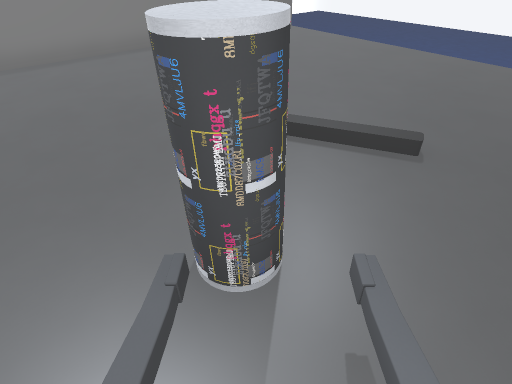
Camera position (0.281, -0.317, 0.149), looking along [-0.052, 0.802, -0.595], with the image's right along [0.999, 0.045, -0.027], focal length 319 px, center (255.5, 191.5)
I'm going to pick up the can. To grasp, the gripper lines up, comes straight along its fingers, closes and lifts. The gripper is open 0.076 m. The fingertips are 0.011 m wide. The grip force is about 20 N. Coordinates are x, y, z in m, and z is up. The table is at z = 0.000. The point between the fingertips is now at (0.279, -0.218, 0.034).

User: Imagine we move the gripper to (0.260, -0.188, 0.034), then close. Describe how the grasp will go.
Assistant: It's held firmly, and lifts cleanly.

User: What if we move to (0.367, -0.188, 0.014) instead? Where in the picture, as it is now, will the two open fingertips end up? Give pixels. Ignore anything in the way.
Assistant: (357, 249) and (495, 249)
